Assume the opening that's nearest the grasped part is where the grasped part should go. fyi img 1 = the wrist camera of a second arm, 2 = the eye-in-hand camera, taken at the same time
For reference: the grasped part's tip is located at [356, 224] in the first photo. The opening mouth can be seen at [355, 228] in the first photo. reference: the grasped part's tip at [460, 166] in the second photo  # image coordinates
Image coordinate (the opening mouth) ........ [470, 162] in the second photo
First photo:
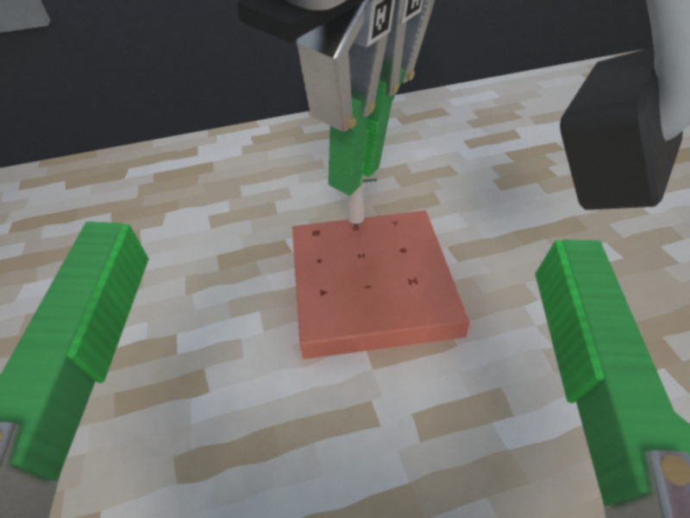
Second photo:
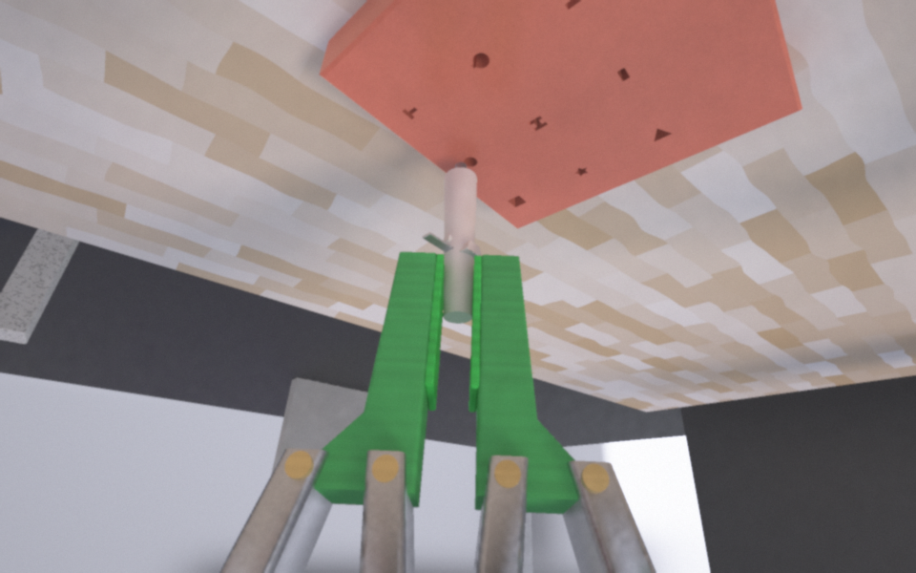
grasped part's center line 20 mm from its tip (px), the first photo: [355, 198]
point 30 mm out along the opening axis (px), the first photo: [353, 187]
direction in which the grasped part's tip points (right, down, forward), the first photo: [0.03, 0.66, 0.75]
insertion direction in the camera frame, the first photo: [0.05, 0.70, 0.72]
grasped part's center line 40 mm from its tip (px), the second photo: [458, 283]
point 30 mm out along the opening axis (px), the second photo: [466, 249]
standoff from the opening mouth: 0.4 mm
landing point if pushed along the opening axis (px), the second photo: [460, 165]
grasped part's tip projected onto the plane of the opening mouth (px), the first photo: [356, 224]
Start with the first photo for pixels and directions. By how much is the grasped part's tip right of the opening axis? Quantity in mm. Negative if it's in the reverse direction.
+0.4
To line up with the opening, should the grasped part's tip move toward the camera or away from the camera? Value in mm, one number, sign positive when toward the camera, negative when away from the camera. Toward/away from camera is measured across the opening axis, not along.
+3.1
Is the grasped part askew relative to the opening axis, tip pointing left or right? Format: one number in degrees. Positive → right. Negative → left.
-0.9
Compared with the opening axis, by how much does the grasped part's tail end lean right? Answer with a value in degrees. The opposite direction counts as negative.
+0.9
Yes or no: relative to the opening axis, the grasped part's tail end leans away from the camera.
no
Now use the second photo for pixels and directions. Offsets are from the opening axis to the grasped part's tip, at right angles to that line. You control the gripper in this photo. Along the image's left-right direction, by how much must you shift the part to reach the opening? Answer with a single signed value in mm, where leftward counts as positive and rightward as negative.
-2.8 mm
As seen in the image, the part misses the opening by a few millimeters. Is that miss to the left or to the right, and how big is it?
To the left, 2.8 mm
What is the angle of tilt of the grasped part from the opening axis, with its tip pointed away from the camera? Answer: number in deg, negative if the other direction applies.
+2.2
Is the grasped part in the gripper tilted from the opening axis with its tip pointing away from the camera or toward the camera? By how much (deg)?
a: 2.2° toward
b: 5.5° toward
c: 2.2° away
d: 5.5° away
c
